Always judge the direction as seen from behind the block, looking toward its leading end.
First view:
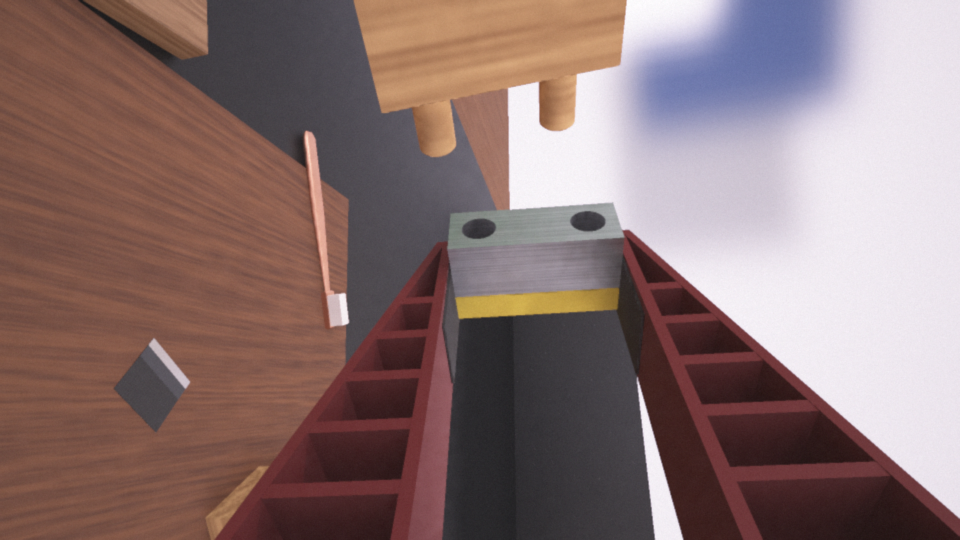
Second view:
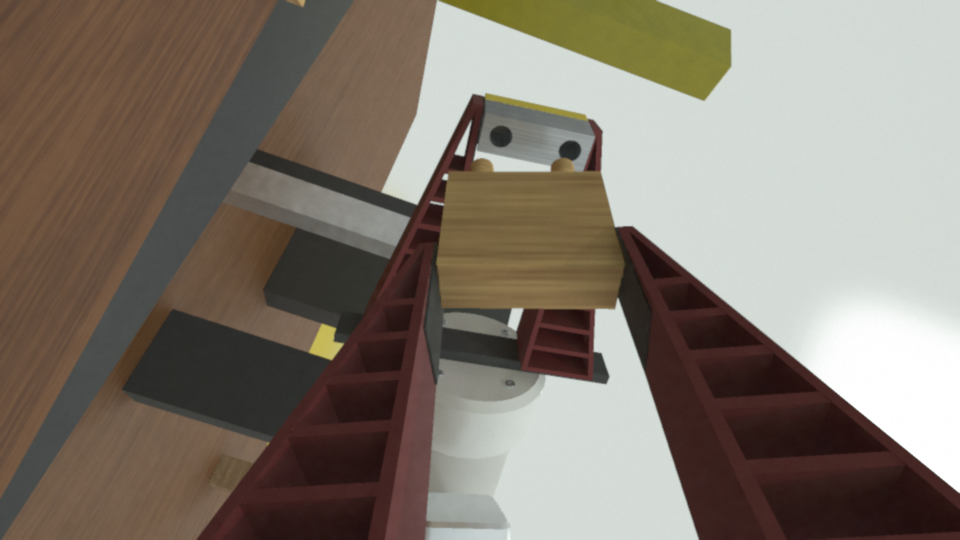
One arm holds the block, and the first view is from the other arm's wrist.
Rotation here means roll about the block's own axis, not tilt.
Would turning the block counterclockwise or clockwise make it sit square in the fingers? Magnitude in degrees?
Counterclockwise, 5°
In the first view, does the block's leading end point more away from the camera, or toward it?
Away
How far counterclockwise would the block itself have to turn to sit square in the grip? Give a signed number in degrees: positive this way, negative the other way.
5
